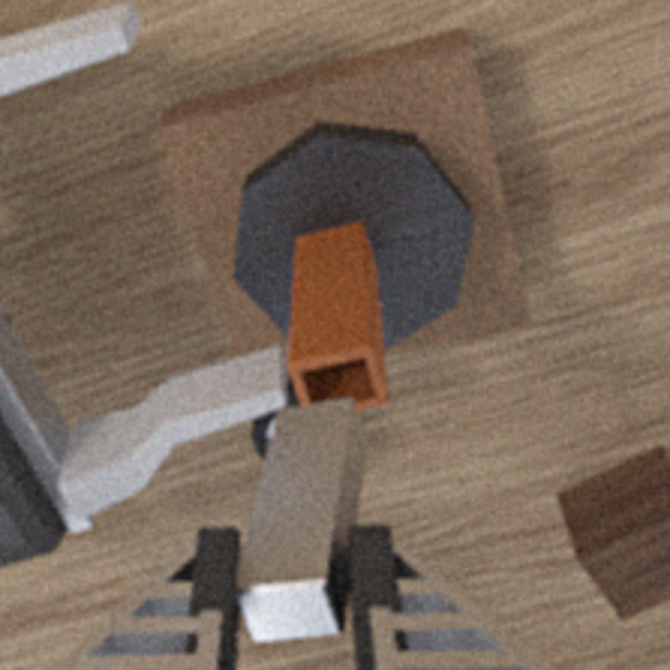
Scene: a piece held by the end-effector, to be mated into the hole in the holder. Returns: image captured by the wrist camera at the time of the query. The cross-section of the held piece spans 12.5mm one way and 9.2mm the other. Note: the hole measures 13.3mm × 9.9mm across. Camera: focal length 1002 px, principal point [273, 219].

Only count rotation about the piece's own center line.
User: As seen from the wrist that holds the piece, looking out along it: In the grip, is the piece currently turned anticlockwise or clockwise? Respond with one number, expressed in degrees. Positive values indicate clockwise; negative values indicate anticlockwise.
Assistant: -16

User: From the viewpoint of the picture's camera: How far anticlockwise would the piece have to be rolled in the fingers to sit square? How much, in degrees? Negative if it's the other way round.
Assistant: -16

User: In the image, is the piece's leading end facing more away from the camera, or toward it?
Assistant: Away
